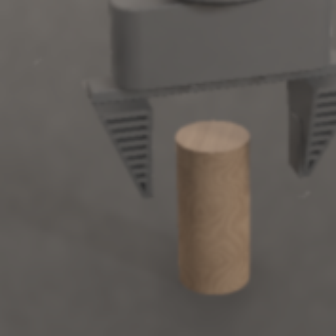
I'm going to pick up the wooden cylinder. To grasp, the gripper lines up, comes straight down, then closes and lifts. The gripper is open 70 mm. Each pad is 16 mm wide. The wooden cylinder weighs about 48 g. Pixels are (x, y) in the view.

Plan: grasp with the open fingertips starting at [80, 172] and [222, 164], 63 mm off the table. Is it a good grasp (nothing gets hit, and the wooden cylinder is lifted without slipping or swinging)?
No.
